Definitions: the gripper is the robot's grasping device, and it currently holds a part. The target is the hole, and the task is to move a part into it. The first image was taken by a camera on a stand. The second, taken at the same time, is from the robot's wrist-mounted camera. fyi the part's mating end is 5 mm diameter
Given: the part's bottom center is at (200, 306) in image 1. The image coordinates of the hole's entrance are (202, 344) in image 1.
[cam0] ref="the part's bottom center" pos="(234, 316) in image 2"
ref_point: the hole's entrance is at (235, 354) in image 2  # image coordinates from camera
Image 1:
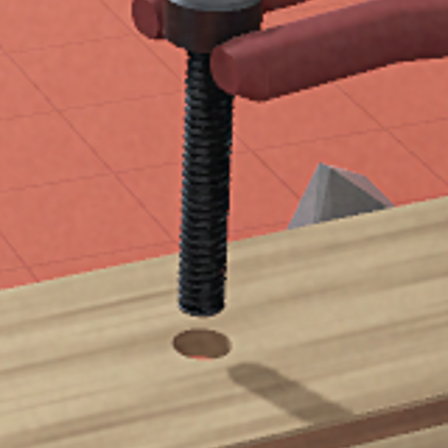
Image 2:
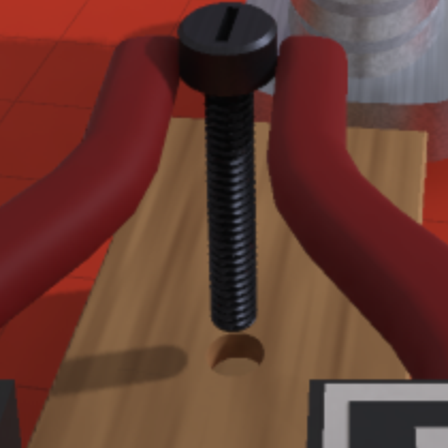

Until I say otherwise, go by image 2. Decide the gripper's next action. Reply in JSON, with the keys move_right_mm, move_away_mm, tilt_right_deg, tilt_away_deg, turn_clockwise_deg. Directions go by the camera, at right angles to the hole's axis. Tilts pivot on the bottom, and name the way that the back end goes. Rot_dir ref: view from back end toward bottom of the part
{"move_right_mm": 0.0, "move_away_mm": -0.4, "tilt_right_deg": -1, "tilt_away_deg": 0, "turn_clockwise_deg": 0}

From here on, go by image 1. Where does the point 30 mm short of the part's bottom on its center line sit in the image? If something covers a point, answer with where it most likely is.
(212, 35)

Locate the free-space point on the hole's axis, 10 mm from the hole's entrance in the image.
(206, 258)

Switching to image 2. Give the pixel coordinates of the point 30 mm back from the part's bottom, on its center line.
(228, 70)

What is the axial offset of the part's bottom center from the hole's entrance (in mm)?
4.6 mm

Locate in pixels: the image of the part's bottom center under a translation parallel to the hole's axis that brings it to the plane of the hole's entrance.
(235, 351)

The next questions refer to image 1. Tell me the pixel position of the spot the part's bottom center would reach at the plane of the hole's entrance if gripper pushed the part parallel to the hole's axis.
(198, 345)

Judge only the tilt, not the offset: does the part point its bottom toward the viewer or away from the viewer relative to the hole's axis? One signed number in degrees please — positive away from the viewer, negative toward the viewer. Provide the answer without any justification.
-0.8
